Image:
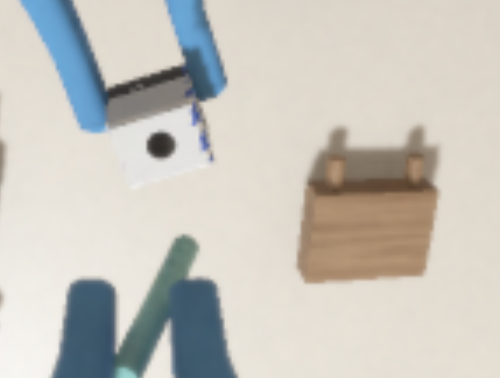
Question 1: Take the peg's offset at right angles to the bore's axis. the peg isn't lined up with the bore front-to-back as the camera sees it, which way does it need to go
forward, toward the camera

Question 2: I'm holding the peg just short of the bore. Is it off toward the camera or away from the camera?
It's off away from the camera.

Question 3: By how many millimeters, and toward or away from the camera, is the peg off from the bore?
9.3 mm away from the camera.

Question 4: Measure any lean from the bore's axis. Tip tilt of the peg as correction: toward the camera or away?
As correction, the tip should be tilted 2° toward the camera.

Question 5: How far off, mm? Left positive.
-2.8 mm

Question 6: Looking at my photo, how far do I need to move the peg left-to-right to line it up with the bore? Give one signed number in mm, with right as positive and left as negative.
-2.8 mm

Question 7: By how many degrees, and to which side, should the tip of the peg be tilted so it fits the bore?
16° to the left
